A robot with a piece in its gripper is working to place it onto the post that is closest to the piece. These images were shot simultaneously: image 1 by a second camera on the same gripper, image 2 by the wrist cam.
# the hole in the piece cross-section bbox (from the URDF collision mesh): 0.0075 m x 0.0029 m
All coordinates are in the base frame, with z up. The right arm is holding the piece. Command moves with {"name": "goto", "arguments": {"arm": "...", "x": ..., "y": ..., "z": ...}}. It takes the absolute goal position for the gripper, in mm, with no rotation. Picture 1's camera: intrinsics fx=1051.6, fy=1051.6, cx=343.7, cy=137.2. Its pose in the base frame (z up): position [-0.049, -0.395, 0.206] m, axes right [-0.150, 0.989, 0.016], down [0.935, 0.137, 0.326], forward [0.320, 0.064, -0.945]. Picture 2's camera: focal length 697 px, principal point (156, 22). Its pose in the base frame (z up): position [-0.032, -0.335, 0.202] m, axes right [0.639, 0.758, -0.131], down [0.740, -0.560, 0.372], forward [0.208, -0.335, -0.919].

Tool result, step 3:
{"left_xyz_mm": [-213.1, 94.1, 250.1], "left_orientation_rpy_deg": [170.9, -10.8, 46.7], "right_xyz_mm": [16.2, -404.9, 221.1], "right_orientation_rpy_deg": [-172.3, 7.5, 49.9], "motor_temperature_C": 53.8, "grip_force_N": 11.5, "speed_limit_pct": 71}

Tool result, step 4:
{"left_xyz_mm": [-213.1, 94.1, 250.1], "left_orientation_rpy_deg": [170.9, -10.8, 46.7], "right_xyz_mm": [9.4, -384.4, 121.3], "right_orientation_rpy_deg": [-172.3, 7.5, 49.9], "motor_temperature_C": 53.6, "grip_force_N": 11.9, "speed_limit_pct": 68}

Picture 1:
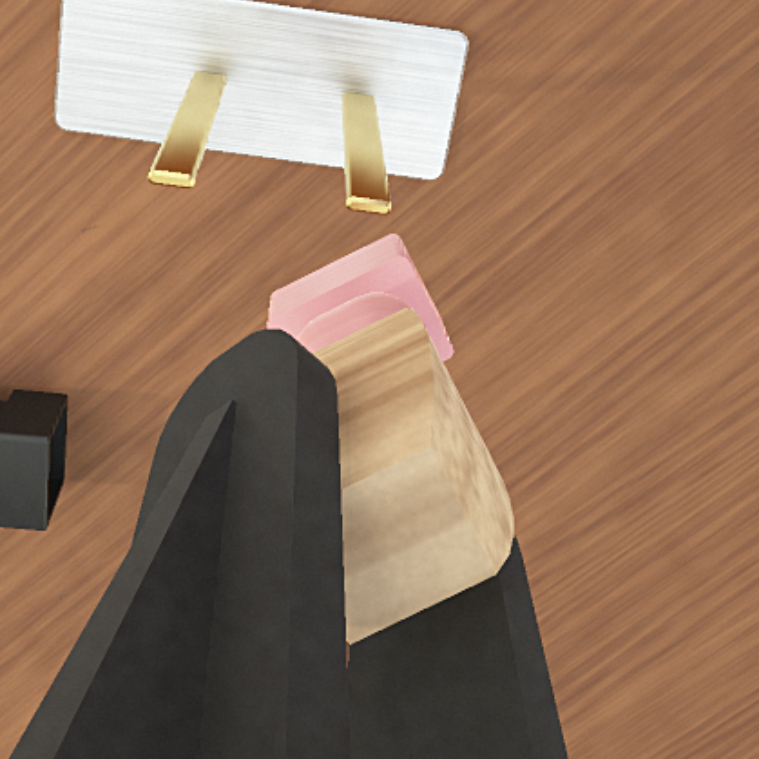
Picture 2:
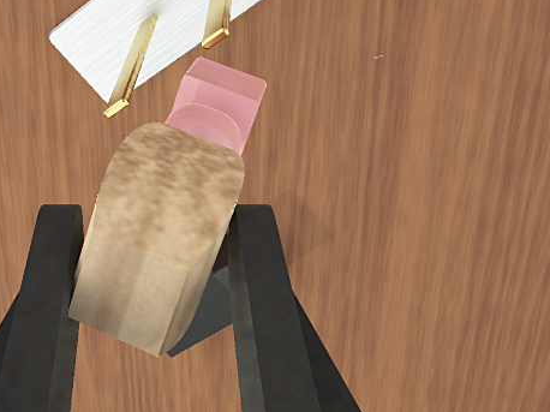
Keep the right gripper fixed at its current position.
{"name": "goto", "arguments": {"arm": "right", "x": 9.4, "y": -384.4, "z": 121.3}}
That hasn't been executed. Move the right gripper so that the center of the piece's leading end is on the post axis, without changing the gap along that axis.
{"name": "goto", "arguments": {"arm": "right", "x": 4.4, "y": -382.6, "z": 121.3}}
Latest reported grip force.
11.9 N
